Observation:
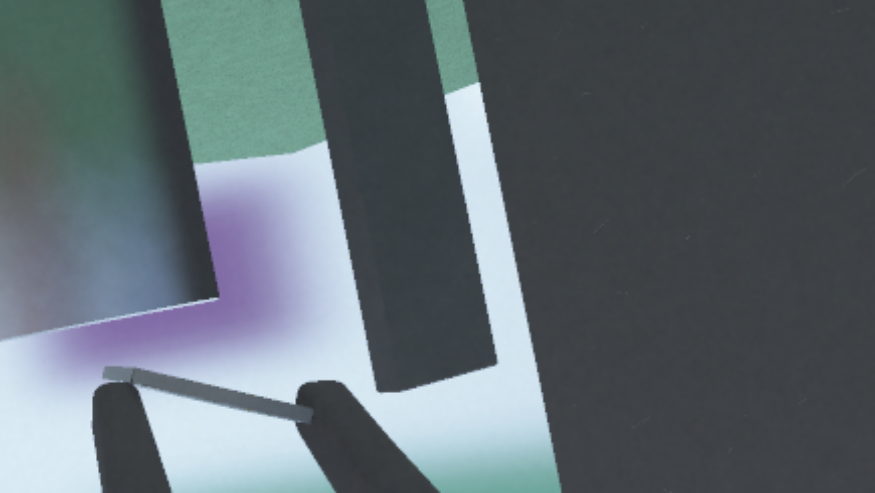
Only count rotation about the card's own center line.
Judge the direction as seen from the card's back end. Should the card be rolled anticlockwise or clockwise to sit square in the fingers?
Anticlockwise
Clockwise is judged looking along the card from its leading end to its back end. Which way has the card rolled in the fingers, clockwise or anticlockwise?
Anticlockwise
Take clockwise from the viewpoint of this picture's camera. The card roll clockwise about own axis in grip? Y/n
Yes
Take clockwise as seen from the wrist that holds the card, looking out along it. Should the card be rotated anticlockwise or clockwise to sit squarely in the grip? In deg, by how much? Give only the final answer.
Anticlockwise, 13.5°
